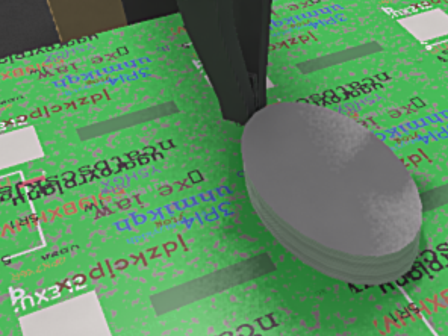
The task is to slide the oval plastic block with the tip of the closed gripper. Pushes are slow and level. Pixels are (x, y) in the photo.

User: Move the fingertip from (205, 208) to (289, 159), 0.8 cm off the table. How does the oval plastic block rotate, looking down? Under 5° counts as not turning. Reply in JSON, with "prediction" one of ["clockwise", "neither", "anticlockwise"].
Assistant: {"prediction": "clockwise"}
